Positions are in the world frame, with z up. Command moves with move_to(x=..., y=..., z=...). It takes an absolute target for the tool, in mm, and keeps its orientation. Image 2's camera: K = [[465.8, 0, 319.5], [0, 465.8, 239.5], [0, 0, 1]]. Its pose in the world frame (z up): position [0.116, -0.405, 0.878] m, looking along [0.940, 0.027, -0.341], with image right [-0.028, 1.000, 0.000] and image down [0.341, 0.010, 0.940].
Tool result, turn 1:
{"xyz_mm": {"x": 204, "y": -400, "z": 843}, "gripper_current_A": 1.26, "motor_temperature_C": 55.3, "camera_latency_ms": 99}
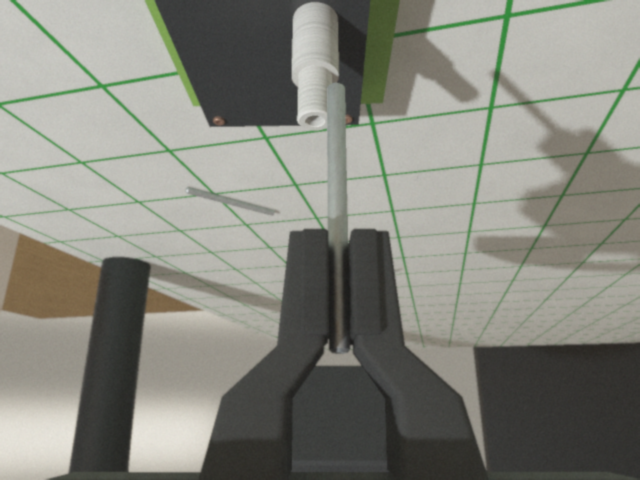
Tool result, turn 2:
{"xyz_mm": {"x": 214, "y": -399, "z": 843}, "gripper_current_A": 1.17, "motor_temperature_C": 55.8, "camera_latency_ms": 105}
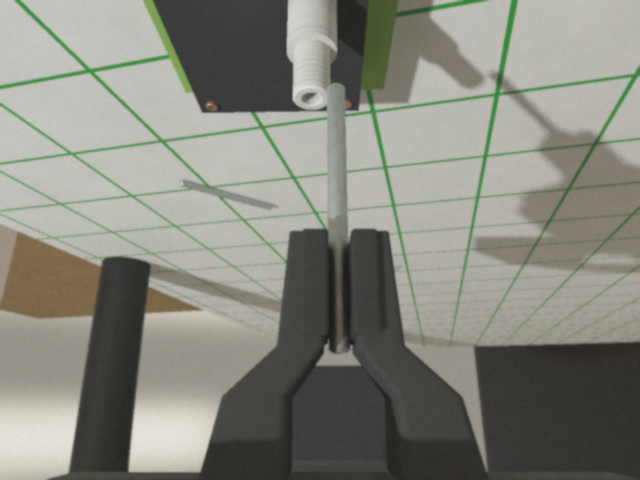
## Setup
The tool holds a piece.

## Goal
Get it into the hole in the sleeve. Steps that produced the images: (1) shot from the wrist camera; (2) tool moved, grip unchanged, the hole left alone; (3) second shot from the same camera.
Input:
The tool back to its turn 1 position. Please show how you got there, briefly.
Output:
Now at {"x": 214, "y": -399, "z": 843}
Move by {"x": -10, "y": -1, "z": 0}
x: 214 - 10 = 204
y: -399 - 1 = -400
z: 843 + 0 = 843
So: move_to(x=204, y=-400, z=843)
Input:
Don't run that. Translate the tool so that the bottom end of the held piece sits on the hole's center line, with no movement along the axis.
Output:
move_to(x=220, y=-405, z=843)
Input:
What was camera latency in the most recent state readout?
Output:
105 ms
